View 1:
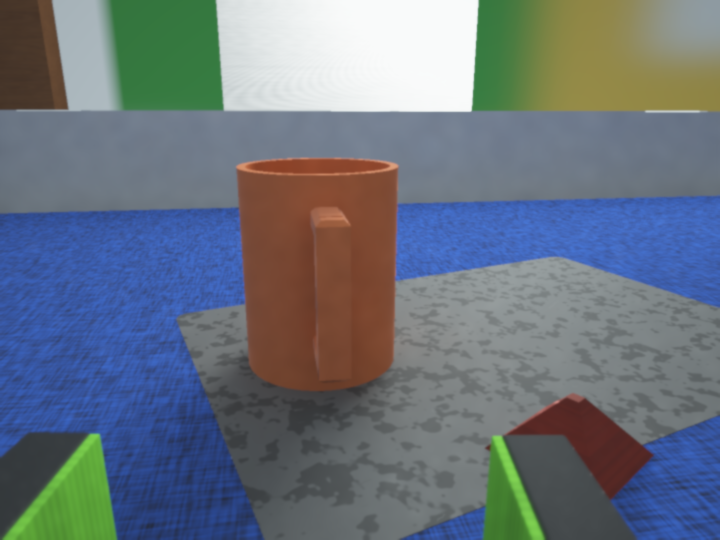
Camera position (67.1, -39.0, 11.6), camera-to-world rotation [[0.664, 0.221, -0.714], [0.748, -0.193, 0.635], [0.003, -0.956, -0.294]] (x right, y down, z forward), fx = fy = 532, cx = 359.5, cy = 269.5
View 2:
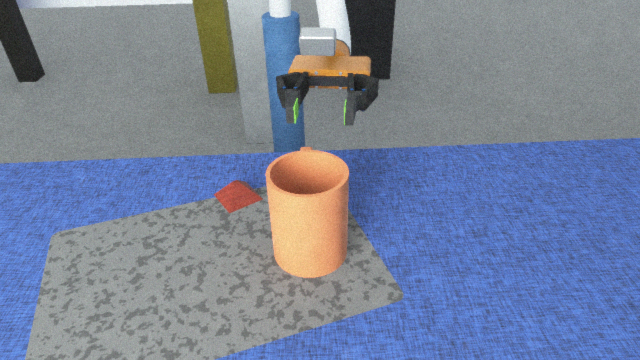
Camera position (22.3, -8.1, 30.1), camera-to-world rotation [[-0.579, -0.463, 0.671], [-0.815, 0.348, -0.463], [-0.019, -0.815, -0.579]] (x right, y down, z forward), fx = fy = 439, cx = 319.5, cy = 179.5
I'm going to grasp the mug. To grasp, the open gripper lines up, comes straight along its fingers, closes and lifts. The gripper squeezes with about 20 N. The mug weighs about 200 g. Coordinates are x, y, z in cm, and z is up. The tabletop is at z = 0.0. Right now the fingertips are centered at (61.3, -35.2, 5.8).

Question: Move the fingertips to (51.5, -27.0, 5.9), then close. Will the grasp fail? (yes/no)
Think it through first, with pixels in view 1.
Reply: Open fingertips: (247, 262) and (401, 263)
Their height above the table: 5.9 cm
Way in: clear.
The fingers overlap it by 2.2 cm from their tips.
Width at the pads: 1.2 cm
Once gripped, the pads press on it head-on.
Weight: about 200 g
Center of mass: (321, 280)
The pads can hold that.
Answer: no
